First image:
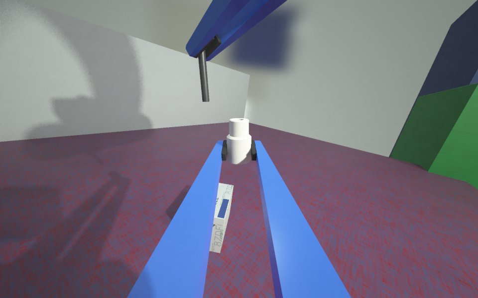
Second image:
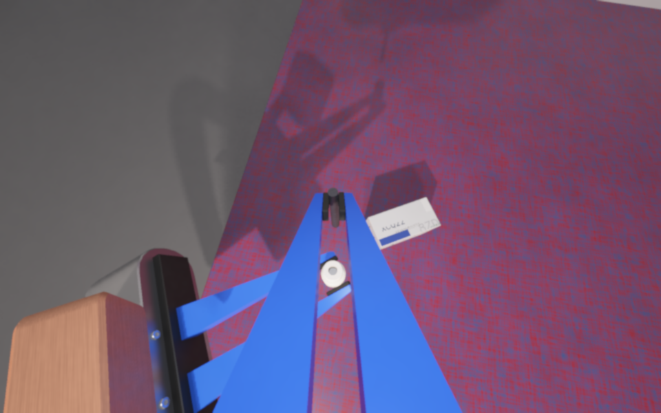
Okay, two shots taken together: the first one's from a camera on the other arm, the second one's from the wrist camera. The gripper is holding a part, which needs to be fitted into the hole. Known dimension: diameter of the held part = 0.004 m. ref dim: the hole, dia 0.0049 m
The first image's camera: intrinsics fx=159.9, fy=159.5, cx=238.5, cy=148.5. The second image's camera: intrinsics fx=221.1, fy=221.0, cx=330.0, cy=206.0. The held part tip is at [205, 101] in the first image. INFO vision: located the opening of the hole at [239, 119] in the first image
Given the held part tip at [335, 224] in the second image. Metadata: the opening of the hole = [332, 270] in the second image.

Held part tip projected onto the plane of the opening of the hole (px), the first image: [206, 116]
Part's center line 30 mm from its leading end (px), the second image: [333, 196]
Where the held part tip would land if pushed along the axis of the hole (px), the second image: [335, 229]
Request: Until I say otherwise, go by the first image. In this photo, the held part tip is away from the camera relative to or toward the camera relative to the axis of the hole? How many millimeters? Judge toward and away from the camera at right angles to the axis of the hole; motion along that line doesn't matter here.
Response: Away, 13 mm
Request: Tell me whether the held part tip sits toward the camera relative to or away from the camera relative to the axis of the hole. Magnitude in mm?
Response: Away, 13 mm
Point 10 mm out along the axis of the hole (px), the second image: [332, 267]
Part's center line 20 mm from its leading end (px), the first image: [202, 63]
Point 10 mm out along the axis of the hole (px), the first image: [239, 99]
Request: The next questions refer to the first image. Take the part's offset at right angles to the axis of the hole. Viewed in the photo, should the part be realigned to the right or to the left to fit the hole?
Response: Right
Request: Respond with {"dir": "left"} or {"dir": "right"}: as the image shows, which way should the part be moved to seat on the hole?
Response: {"dir": "right"}
